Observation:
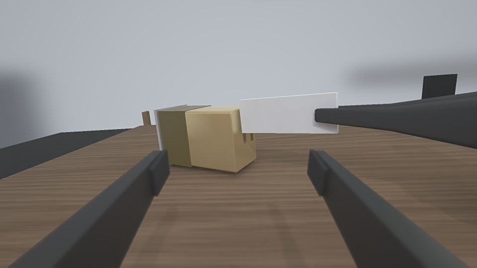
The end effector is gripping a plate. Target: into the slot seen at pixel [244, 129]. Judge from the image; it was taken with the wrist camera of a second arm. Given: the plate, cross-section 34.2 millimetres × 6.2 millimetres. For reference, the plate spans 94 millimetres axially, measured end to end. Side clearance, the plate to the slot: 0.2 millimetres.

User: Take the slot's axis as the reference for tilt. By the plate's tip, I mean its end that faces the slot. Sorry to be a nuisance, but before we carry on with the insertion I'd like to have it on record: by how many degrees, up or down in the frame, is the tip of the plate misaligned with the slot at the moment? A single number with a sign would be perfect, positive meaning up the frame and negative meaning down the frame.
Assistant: -2.3°
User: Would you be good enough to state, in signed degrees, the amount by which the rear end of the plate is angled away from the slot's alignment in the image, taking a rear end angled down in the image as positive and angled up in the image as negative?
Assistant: -2.3°
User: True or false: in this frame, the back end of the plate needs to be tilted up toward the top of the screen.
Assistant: False
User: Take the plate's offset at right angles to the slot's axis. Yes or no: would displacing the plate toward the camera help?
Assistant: No
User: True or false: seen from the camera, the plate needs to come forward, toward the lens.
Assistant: False
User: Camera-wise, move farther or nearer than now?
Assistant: Farther
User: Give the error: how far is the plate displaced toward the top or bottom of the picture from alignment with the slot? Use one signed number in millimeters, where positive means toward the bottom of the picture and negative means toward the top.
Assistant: -14.0 mm
